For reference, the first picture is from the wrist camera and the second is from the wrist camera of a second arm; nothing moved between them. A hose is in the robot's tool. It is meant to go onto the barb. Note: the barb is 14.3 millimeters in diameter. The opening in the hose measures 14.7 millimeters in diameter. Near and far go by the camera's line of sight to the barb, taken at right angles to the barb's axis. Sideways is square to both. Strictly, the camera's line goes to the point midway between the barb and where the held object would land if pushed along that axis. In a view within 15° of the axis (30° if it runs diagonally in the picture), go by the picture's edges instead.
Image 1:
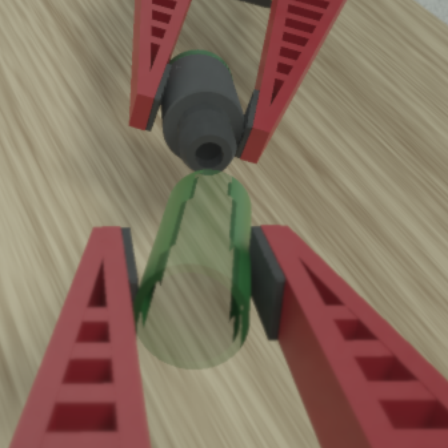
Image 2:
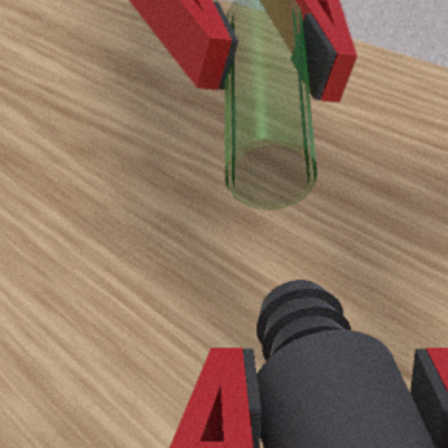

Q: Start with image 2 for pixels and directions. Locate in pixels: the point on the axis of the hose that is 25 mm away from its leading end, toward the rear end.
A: (267, 96)
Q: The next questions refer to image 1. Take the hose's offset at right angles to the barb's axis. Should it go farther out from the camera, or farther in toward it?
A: Farther out from the camera, 4.0 mm.
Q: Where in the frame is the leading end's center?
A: (209, 209)
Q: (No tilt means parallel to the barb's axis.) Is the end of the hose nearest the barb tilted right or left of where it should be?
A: right
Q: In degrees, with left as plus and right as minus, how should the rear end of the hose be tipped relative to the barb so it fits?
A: -6°
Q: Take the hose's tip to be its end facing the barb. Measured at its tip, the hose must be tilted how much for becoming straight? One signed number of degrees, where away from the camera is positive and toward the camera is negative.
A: -11°
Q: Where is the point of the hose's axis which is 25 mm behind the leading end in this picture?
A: (201, 252)
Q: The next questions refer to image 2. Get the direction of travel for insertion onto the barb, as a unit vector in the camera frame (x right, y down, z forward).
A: [0.16, 0.66, -0.73]
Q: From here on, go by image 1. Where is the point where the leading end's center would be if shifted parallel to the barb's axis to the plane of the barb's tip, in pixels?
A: (197, 142)
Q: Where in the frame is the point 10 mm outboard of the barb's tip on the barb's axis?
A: (212, 172)
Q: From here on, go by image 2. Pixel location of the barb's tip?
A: (293, 306)
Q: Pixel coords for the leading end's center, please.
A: (270, 176)
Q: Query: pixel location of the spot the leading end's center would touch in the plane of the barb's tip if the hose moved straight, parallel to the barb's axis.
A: (317, 292)
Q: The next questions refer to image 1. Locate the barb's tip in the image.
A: (209, 155)
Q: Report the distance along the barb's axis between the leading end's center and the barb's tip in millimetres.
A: 34.5 mm
